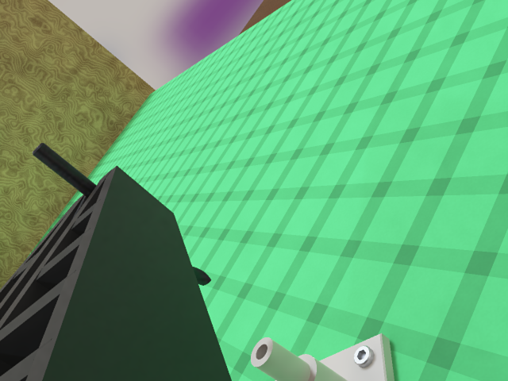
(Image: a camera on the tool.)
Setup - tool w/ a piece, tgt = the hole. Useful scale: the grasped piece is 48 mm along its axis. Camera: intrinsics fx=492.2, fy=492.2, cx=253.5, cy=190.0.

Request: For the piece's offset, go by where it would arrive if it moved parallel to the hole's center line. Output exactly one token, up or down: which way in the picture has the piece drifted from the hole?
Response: up
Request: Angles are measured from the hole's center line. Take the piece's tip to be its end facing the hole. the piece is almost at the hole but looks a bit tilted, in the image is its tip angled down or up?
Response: its tip is angled down.
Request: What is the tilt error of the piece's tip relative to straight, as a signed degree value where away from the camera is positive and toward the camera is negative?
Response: +2.5°
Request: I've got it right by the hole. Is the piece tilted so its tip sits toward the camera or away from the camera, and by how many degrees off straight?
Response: Tip away from the camera, 2.5°
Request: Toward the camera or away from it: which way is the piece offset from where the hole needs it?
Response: Away
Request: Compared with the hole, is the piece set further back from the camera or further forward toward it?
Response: Further back
